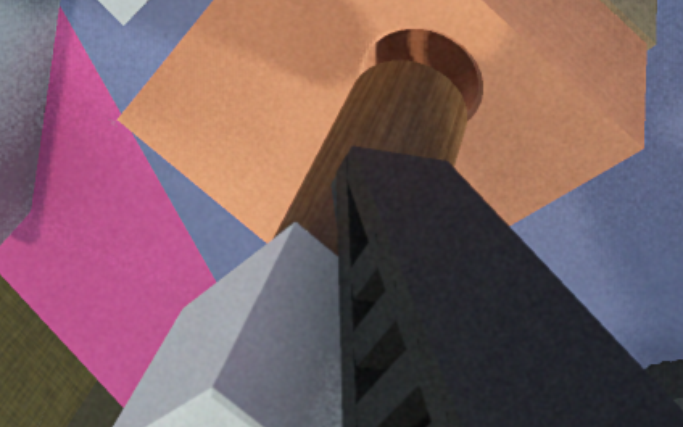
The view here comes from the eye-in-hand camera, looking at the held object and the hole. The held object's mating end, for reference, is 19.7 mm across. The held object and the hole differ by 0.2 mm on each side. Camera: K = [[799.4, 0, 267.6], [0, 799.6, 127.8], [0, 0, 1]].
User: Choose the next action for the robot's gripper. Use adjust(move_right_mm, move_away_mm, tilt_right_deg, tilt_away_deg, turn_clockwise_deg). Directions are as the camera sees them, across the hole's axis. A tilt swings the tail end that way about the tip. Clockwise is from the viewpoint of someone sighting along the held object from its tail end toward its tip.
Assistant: adjust(-0.1, 0.0, 0, 0, 0)

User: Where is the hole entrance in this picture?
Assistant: [418, 83]

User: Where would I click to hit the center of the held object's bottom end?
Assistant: [406, 111]

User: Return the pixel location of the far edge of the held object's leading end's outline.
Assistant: [388, 154]

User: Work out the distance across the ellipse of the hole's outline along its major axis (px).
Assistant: 118 px

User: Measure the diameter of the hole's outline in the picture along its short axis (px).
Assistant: 96 px

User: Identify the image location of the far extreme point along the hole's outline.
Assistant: [400, 125]

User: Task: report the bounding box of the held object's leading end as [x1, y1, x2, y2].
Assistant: [349, 60, 467, 159]

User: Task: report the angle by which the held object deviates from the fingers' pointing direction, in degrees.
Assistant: 26°

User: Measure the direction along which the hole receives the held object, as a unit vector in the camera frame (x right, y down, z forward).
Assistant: [0.36, -0.57, 0.74]

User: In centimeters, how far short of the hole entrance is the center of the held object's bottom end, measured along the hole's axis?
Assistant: 0.9 cm

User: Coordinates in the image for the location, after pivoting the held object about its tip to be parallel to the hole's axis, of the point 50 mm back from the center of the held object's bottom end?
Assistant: [307, 346]

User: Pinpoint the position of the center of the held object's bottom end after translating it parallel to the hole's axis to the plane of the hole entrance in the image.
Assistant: [418, 83]

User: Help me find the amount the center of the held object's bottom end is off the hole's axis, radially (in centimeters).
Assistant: 0.0 cm
